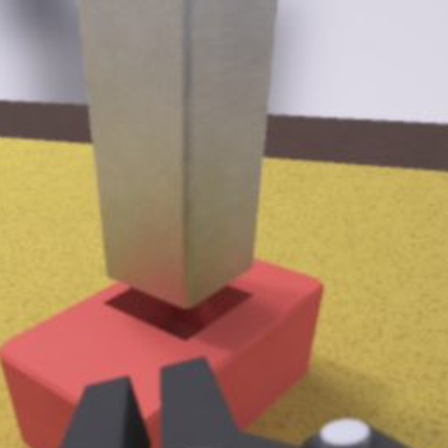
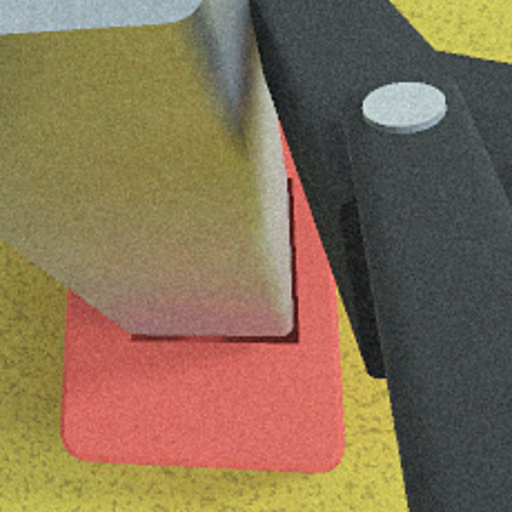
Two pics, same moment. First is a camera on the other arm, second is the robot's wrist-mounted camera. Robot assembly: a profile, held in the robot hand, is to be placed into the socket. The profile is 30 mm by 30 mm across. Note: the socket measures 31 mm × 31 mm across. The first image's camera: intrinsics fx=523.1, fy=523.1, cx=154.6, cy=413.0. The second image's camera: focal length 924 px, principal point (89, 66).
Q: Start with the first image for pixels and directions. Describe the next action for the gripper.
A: It's lined up and straight, so slide it straight in.
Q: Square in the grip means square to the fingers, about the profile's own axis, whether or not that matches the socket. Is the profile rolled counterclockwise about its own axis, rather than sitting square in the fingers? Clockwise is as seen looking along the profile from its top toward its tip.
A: no
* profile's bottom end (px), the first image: (179, 270)
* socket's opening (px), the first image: (178, 298)
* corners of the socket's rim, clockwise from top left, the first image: (102, 303), (172, 264), (254, 294), (185, 341)
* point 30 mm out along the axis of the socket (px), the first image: (177, 191)
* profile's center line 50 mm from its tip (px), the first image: (178, 52)
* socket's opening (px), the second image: (212, 258)
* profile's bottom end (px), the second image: (205, 250)
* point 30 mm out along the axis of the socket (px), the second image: (190, 218)
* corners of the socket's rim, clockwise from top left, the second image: (134, 181), (292, 177), (299, 343), (130, 341)
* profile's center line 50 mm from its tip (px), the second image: (159, 166)
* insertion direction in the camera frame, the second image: [0.24, 0.40, 0.89]
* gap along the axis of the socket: 8.7 mm
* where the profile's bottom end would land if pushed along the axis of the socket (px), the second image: (211, 260)
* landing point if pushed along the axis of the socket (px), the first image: (179, 298)
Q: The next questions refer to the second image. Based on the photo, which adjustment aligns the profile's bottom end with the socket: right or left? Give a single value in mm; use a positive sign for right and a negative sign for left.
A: 0.3
